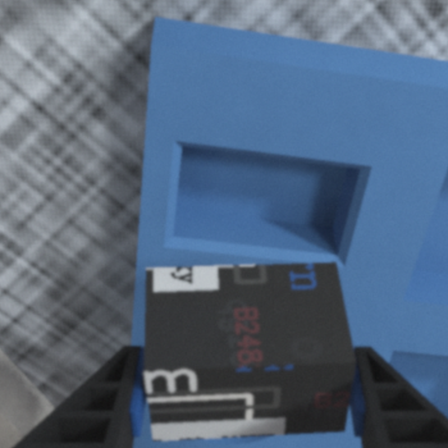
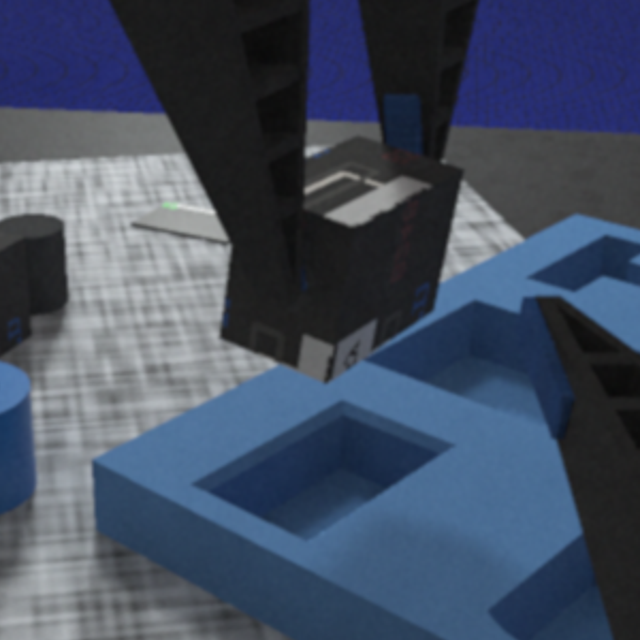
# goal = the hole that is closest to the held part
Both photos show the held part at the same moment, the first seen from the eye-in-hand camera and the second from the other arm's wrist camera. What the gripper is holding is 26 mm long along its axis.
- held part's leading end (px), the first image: (241, 302)
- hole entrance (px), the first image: (264, 208)
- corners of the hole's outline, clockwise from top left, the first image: (181, 150), (361, 173), (338, 259), (172, 241)
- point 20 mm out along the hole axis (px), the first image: (268, 258)
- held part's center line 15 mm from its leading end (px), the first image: (246, 357)
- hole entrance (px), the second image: (326, 464)
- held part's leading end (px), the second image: (330, 324)
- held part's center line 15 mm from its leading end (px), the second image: (345, 242)
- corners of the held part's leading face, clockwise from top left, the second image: (218, 338), (333, 273), (434, 311), (326, 384)
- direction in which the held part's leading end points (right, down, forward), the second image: [-0.11, 0.87, 0.48]
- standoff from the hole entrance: 31.2 mm
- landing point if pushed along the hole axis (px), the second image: (324, 483)
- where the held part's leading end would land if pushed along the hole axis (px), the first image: (238, 220)

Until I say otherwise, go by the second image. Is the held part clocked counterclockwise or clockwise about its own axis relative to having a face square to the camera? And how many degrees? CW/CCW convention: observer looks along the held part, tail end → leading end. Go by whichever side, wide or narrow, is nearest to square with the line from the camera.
26 deg clockwise

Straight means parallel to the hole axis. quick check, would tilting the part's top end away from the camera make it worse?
no

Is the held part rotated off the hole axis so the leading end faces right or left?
left

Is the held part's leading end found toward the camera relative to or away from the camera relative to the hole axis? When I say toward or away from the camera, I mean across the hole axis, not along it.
toward

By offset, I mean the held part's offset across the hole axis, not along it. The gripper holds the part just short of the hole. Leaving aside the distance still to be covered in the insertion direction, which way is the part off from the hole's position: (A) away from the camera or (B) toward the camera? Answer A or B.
B

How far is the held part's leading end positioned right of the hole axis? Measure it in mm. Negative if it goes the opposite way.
-0.2

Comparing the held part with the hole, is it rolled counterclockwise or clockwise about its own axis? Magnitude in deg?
8 deg counterclockwise

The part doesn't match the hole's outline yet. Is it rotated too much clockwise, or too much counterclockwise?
It's rotated too much counterclockwise.

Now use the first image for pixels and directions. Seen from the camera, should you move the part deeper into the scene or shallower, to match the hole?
Shallower

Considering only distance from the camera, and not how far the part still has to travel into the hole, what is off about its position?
It is too far from the camera
